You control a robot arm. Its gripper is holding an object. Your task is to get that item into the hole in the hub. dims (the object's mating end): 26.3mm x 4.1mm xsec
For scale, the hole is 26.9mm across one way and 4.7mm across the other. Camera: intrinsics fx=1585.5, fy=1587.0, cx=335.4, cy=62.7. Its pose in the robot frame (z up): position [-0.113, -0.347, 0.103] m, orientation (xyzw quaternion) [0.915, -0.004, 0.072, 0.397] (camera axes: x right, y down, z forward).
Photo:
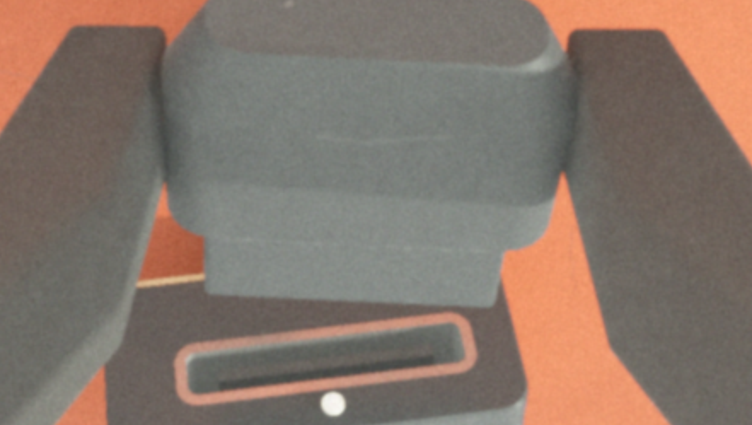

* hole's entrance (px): (325, 358)
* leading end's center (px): (349, 283)
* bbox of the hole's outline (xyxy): [184, 320, 467, 396]
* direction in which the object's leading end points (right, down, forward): [-0.05, 0.68, 0.73]
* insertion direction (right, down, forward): [0.01, 0.68, 0.73]
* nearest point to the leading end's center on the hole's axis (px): (324, 286)
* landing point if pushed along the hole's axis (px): (350, 355)

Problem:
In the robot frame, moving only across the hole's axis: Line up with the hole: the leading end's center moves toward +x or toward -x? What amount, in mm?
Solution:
2.4 mm -x

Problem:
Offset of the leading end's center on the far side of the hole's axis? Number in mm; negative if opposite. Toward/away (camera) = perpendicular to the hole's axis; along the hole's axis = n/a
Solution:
0.3

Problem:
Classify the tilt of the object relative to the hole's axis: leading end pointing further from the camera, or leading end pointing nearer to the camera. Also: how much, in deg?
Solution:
0°

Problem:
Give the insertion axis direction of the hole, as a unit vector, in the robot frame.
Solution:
[0.06, -1.00, 0.00]

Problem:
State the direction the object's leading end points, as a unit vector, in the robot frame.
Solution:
[0.00, -1.00, 0.00]

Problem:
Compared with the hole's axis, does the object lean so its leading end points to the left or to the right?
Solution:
left

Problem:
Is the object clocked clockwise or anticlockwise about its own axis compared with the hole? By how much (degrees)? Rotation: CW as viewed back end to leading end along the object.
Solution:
9° clockwise

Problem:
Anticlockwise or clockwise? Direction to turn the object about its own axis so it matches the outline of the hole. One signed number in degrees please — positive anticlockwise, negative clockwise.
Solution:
9
